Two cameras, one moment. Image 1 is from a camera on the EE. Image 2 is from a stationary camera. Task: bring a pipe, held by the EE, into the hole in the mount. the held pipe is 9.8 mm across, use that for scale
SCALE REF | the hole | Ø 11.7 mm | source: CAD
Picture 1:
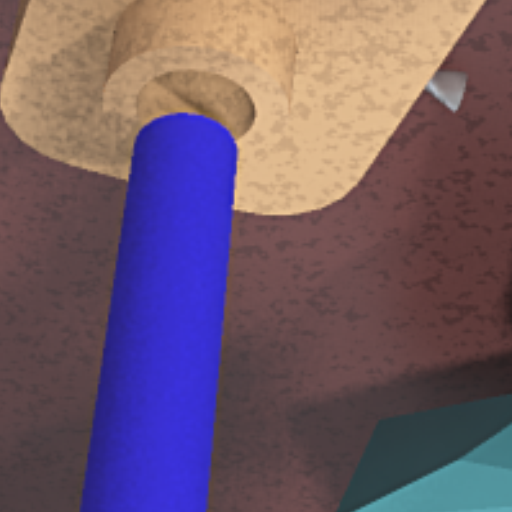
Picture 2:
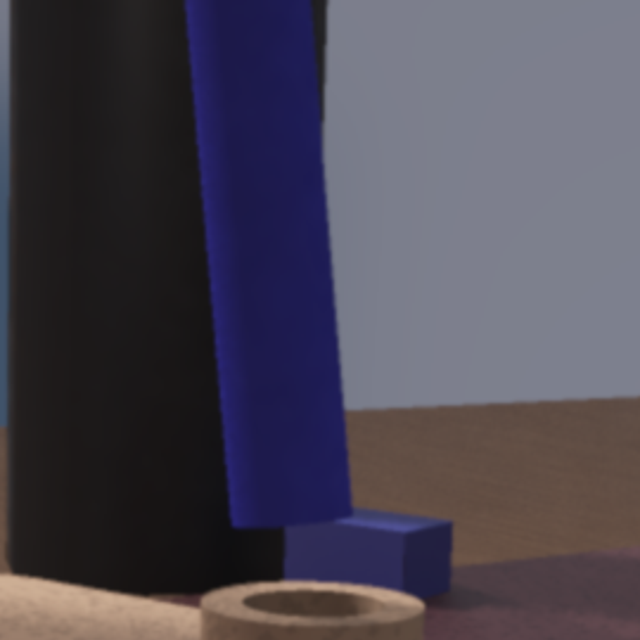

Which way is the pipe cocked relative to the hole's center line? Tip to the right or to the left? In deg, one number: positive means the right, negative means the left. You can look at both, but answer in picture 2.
7
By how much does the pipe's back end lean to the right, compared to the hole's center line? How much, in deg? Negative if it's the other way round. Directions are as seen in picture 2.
-7
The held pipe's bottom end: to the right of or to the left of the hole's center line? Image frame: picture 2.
left
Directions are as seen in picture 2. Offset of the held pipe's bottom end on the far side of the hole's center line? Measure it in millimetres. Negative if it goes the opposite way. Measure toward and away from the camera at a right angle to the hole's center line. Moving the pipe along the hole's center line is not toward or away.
0.5
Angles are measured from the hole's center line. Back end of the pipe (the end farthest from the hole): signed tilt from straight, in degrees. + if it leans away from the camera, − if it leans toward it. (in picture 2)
4°
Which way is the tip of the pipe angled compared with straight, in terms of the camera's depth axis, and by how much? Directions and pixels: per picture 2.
Toward the camera, 4°
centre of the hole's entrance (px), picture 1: [195, 110]
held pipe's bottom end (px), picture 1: [185, 151]
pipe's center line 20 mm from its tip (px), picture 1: [166, 311]
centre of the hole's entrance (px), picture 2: [313, 603]
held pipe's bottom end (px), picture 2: [293, 520]
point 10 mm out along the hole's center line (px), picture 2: [318, 484]
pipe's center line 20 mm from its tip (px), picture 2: [272, 276]
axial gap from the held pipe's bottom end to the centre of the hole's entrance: 6.8 mm
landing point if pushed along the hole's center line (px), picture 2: [290, 601]
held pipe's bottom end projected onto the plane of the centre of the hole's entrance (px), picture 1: [193, 96]
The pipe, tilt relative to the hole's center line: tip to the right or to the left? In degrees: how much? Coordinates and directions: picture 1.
1° left
